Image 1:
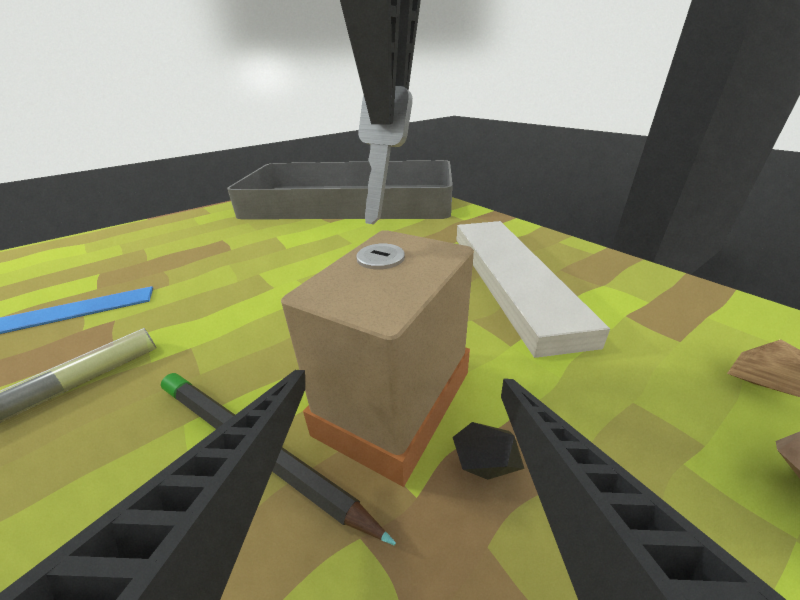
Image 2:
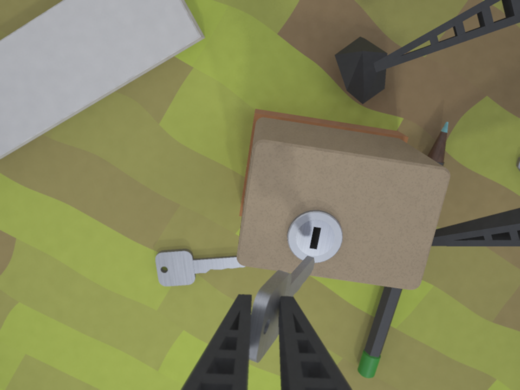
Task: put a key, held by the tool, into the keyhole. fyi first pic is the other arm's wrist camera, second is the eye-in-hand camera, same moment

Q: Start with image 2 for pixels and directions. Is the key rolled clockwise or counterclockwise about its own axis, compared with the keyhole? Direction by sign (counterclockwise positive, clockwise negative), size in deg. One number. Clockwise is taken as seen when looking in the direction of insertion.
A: -1

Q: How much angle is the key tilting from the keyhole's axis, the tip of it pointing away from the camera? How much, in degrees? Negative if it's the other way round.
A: +10

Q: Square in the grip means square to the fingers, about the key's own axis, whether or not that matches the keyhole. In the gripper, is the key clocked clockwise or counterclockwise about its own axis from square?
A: Clockwise

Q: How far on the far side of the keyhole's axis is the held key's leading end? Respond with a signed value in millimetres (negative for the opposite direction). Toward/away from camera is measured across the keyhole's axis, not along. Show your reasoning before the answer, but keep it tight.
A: Image 2: tip at (310, 264), keyhole at (315, 238)
Image 1: tip at (369, 223), keyhole at (380, 253)
Let g be the gap along the axis, d the offset away from image 2's camera, and s the offset to the right in image 2
s ≈ -3.8 mm
In image 2 it looks 8.3 mm out along the axis: 0.38 g + 0.92 d + 0.03 s = 8.3
In image 1 it looks 12.4 mm out along the axis: 0.9 g + 0.08 d - 0.43 s = 12.4
Solving: g = 11.6 mm, d = 4.4 mm
So: +4.4

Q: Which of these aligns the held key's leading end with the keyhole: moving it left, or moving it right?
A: Right

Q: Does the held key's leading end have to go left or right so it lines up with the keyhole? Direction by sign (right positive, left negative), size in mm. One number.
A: +3.8
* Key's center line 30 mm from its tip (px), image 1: (380, 146)
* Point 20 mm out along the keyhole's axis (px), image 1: (377, 206)
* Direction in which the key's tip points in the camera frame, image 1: [-0.16, 0.95, 0.26]
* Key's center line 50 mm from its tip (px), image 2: (255, 330)
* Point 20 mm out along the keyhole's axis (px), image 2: (321, 261)
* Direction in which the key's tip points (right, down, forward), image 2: [0.37, -0.20, 0.91]
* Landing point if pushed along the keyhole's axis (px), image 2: (307, 251)
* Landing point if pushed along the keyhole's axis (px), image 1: (371, 249)
